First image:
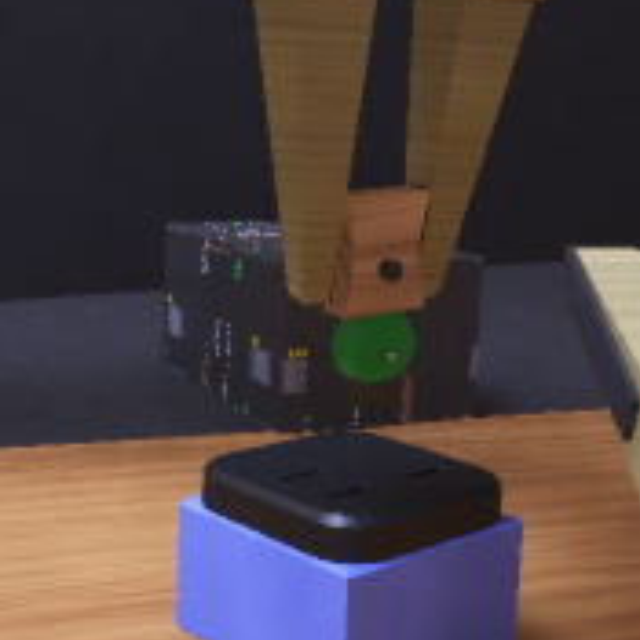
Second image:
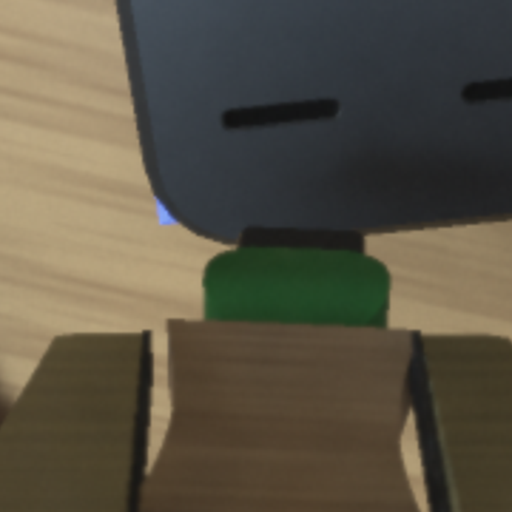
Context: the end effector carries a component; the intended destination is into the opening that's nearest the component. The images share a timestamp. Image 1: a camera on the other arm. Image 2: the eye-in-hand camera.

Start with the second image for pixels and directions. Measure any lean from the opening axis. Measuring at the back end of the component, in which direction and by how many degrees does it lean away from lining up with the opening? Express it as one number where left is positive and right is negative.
+3°
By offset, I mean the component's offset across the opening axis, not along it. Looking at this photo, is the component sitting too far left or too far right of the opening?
It's sitting too far right.
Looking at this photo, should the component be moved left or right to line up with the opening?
It should be moved left.
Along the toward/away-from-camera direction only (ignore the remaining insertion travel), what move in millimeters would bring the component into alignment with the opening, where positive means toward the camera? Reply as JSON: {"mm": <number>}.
{"mm": 3.8}
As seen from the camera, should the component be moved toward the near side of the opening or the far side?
near
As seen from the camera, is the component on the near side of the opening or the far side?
far
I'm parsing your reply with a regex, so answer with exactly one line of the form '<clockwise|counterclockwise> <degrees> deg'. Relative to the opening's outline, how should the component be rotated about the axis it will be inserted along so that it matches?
counterclockwise 8 deg
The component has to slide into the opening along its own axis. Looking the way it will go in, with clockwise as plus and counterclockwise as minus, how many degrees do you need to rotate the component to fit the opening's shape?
-8°
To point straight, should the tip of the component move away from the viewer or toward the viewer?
away
